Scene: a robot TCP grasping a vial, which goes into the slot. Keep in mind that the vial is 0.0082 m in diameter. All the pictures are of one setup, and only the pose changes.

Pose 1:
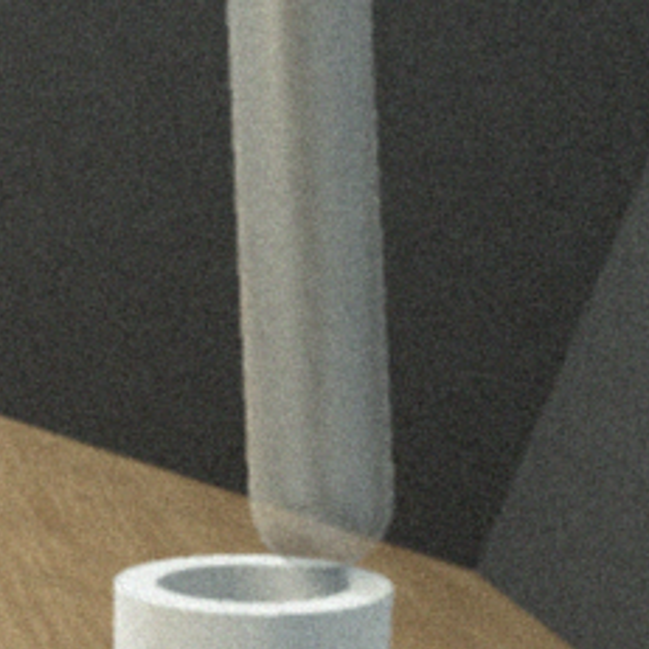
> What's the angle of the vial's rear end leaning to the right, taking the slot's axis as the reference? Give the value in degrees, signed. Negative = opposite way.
-5
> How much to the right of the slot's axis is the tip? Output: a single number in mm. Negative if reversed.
4.1
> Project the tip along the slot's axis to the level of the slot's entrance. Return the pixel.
[324, 576]

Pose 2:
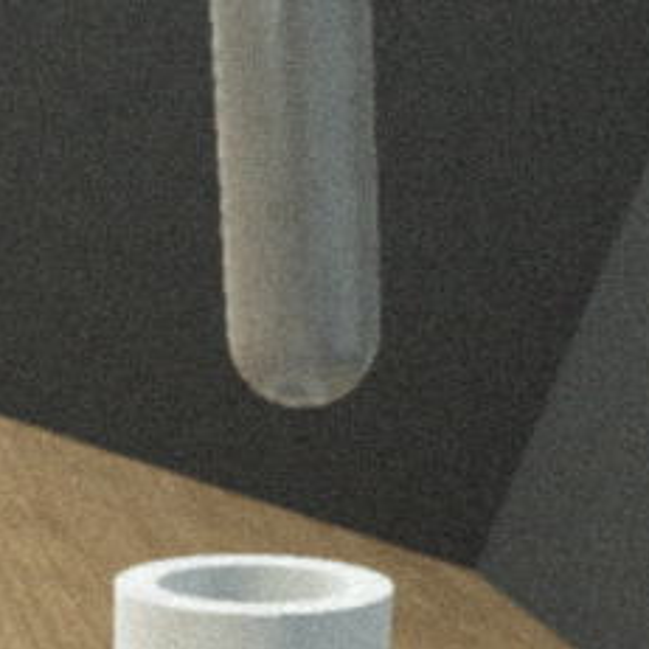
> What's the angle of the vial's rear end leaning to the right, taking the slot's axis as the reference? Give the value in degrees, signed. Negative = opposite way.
-4
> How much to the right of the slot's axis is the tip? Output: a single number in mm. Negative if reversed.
2.7
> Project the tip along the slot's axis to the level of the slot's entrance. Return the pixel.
[300, 585]

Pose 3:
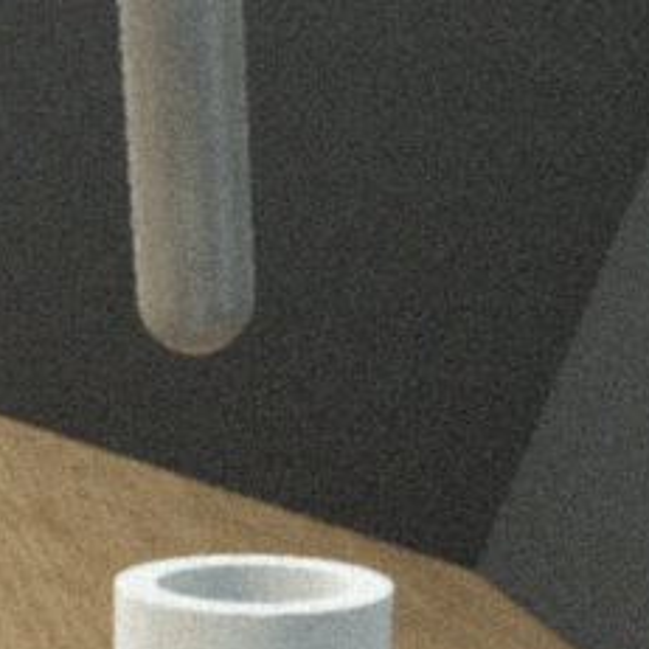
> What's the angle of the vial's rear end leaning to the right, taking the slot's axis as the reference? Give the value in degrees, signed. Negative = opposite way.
-4
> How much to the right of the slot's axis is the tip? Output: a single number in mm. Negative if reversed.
-3.8
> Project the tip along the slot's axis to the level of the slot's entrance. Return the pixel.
[196, 494]

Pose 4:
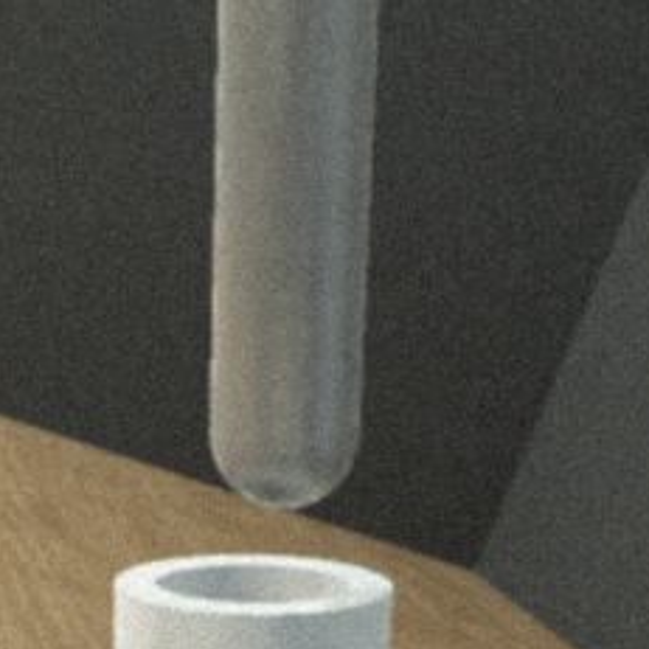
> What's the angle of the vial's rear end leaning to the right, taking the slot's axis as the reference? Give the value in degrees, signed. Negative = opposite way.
0
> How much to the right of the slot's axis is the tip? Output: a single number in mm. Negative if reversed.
1.5
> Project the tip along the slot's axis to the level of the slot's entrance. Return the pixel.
[279, 582]

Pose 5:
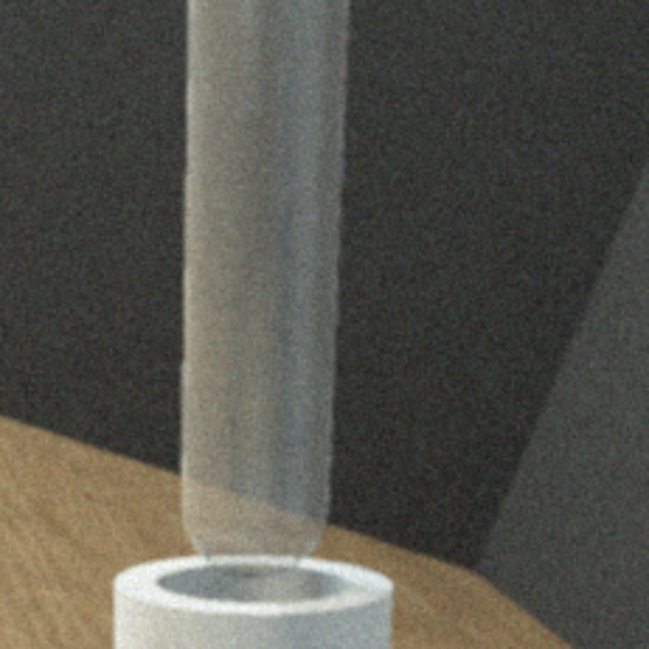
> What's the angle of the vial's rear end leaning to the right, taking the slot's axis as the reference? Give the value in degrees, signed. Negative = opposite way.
0
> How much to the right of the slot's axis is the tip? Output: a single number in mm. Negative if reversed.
0.0
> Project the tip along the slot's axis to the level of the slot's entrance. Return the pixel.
[252, 582]

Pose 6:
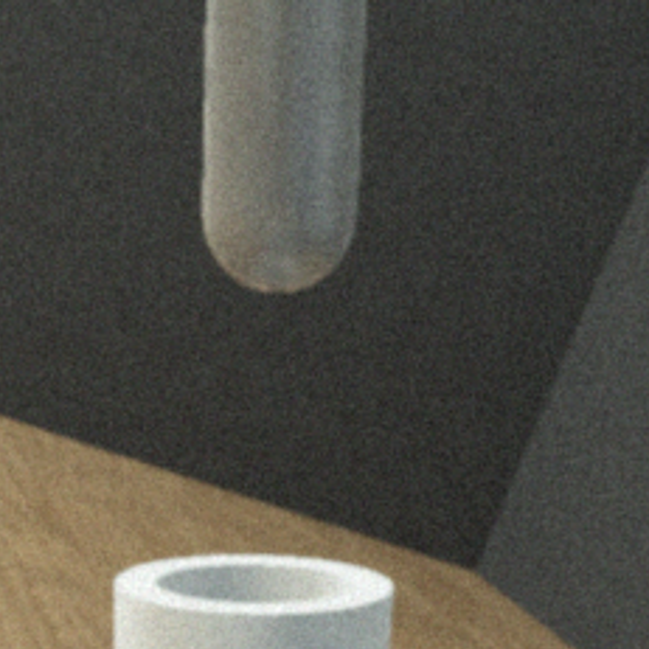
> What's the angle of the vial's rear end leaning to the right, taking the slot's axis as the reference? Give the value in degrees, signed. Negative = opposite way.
0
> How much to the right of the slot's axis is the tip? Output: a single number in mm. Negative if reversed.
0.9
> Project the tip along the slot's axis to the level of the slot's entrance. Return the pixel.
[268, 582]

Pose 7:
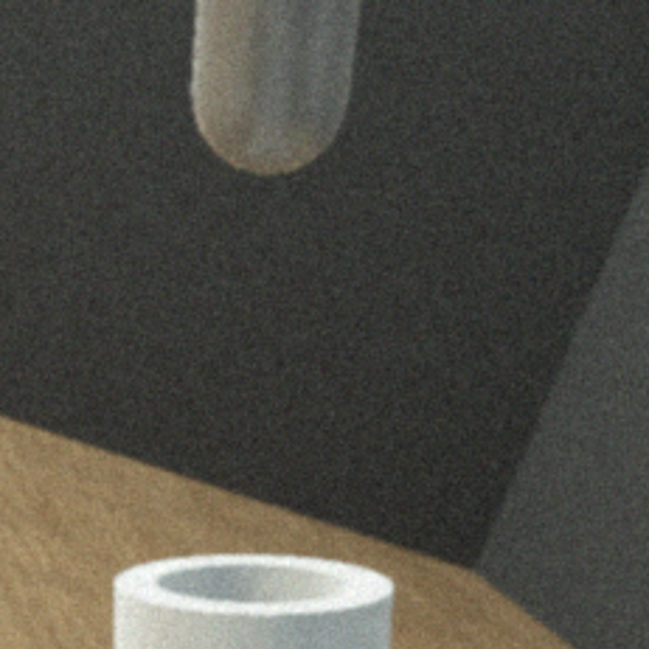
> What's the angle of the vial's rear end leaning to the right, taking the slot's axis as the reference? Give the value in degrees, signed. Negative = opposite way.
4
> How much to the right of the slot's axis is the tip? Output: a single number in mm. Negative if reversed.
0.0
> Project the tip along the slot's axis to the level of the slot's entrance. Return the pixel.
[252, 580]

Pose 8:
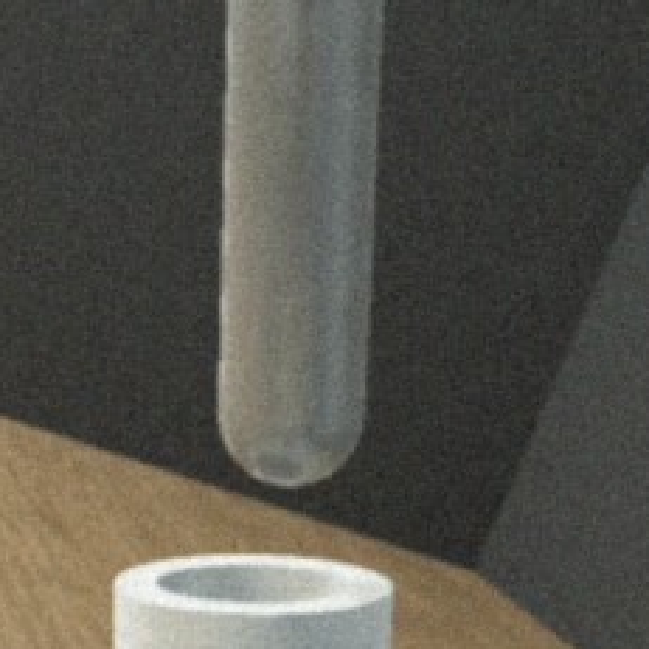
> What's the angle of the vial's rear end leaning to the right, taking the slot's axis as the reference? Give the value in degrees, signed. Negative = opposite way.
0
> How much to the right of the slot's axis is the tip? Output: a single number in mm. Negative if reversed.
1.9
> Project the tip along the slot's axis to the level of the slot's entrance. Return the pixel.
[286, 572]
